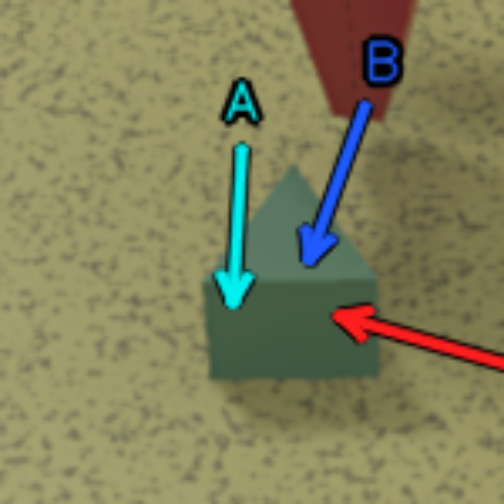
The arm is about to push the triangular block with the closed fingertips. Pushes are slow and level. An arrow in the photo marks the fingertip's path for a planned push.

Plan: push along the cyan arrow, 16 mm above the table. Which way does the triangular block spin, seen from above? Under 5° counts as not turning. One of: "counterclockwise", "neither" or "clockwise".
counterclockwise
